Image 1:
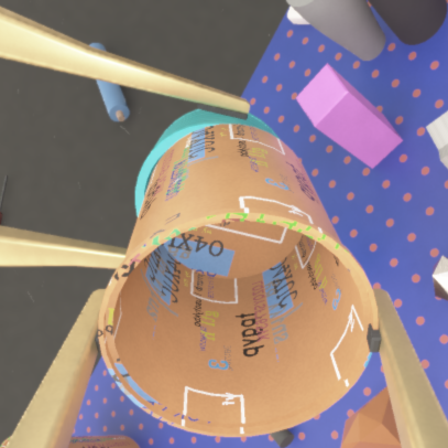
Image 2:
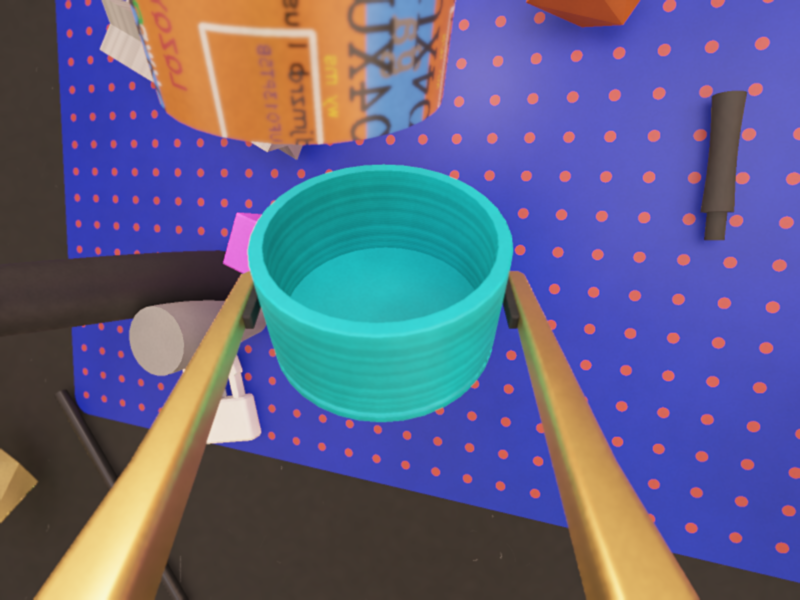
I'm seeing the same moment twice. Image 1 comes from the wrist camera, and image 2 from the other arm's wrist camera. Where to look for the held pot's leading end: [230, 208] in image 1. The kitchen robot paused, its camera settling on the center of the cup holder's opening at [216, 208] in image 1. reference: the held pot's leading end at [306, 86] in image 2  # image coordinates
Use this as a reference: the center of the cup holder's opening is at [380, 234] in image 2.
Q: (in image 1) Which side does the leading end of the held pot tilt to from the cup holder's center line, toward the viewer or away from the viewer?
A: Toward
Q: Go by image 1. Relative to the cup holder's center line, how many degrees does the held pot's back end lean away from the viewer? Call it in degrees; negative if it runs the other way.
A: +3
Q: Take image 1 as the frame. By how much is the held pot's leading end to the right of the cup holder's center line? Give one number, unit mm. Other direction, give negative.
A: +4.8
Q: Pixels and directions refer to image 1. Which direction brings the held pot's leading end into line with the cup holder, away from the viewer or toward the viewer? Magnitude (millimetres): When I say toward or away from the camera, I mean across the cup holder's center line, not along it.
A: Away, 12.6 mm
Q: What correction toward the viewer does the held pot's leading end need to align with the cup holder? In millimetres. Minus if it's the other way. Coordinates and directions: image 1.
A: -12.6
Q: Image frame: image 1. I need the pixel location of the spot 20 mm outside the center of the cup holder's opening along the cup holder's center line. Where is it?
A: [211, 230]
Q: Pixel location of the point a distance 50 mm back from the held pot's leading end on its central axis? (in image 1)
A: [237, 299]
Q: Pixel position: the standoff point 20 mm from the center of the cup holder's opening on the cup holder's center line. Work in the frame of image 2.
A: [377, 153]
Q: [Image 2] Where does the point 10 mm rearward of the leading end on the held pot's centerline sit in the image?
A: [301, 25]
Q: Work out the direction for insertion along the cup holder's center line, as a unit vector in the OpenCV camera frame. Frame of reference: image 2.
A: [0.00, 0.69, 0.73]
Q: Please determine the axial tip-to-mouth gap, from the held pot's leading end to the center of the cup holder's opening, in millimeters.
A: 31.0 mm
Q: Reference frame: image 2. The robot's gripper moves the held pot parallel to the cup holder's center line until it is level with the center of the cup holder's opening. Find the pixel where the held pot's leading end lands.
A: [325, 222]
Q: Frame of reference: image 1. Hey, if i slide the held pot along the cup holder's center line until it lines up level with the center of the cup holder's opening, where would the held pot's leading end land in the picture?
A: [235, 177]
